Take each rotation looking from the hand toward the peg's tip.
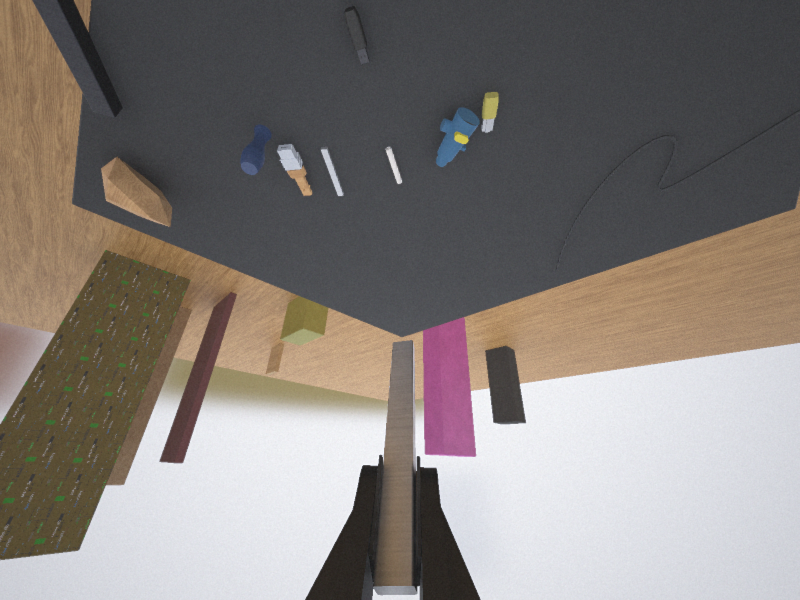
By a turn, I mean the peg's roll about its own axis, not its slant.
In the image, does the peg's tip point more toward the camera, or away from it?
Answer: away
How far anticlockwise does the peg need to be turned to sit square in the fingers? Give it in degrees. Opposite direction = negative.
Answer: -10
